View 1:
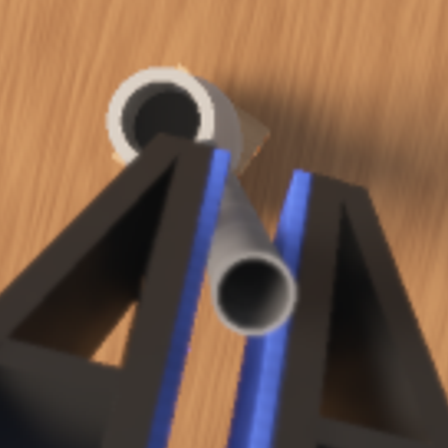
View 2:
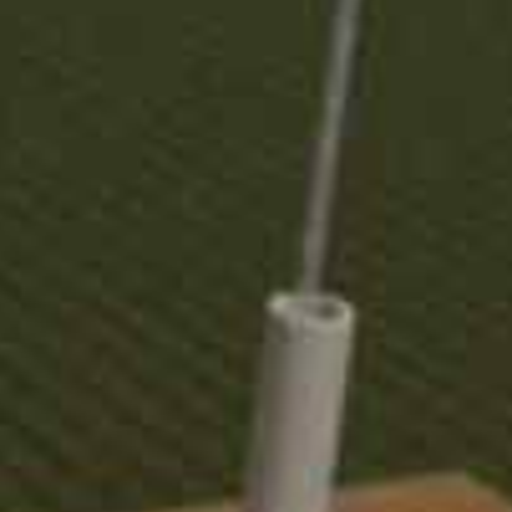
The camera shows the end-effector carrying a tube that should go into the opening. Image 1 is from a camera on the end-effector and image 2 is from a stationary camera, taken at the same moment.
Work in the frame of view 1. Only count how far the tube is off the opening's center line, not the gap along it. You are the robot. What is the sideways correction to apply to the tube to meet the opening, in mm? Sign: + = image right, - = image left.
-6 mm
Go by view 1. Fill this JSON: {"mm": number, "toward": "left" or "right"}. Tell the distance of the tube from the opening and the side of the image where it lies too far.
{"mm": 6, "toward": "right"}
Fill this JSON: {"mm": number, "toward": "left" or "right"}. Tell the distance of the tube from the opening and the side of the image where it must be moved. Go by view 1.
{"mm": 6, "toward": "left"}
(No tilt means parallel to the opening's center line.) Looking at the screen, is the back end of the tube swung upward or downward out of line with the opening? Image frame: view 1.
downward
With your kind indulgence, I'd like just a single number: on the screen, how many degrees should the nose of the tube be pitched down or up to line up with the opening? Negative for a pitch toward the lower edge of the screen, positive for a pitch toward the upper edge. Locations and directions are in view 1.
-3°
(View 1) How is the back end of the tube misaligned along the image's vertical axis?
Tilted down
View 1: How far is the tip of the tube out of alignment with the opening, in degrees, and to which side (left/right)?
2 degrees, left
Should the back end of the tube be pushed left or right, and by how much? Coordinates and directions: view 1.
Left, 2°
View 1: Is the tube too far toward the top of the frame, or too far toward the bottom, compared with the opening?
Too far toward the bottom
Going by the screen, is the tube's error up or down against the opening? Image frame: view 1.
The error is down on the screen.
